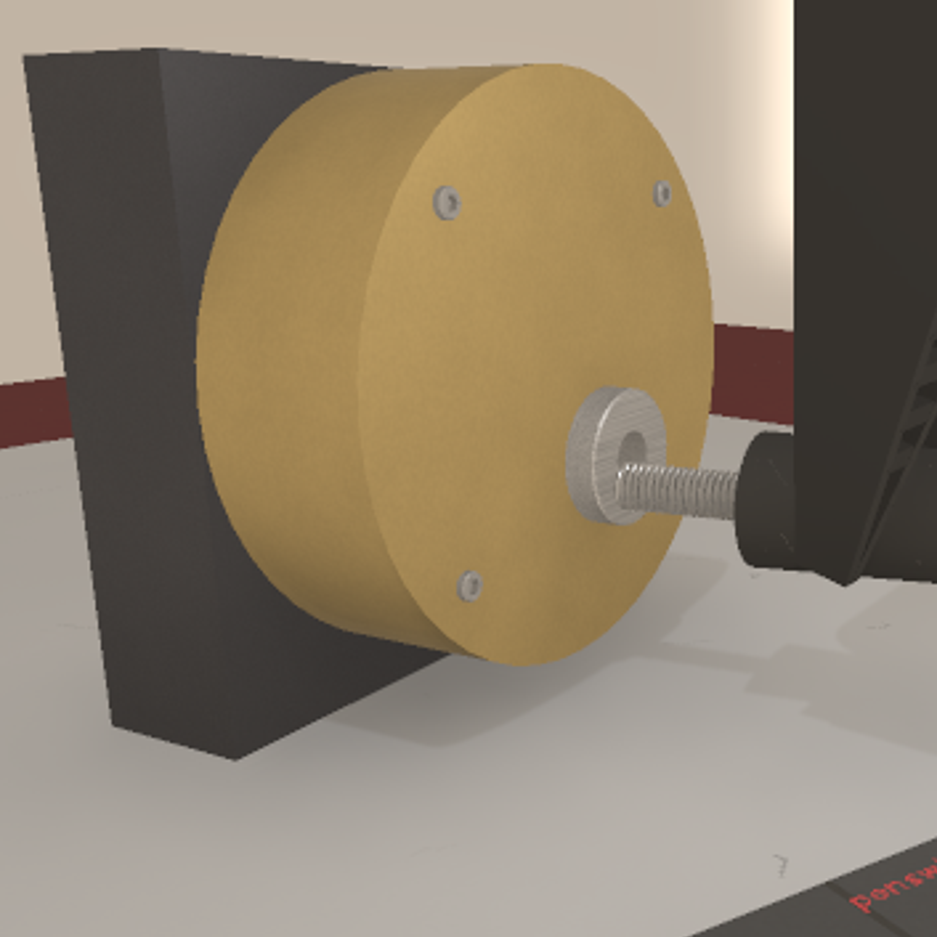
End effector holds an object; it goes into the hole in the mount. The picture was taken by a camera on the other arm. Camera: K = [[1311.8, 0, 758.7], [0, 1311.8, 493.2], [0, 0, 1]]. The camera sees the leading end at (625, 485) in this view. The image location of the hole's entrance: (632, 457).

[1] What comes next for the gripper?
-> Swing the object's tail end 5° closer to the camera, pivoting on its leading end. Shift the object 4.7 mm up in the image and 1.9 mm farther from the camera. Then guide it straight in.
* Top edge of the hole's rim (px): (635, 430)
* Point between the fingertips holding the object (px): (863, 549)
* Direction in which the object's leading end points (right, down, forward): [-0.93, -0.09, 0.36]

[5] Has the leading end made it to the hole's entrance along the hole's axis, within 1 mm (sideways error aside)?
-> Yes
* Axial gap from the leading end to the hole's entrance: 0.4 mm
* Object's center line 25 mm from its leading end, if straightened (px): (762, 503)
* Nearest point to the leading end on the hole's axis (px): (634, 457)
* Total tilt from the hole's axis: 5°
